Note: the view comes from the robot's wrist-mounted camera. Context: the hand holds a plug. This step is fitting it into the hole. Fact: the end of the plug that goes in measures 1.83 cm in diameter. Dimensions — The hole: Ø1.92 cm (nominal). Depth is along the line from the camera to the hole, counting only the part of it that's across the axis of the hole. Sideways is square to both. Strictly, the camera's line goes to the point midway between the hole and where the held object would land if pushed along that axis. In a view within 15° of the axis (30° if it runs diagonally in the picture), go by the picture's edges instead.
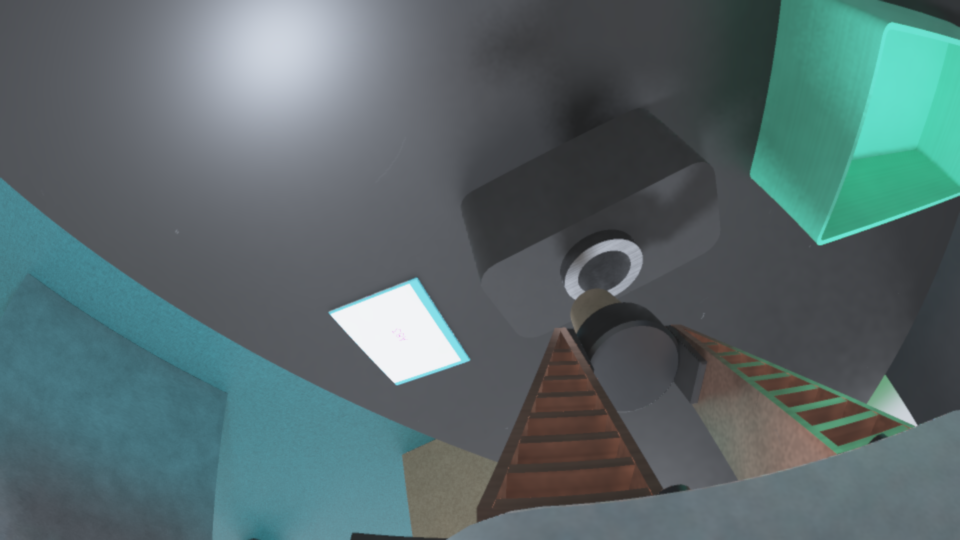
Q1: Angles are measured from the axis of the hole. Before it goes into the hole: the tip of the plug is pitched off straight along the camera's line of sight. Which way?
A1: Away from the lens
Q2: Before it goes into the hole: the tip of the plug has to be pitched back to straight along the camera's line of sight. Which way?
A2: Toward the lens
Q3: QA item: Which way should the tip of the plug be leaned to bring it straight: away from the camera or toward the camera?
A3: The tip should be leaned 28° toward the camera.
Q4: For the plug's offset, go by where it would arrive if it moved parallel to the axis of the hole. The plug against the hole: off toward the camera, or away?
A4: away
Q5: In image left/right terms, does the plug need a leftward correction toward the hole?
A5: No
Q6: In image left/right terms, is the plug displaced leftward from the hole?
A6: Yes
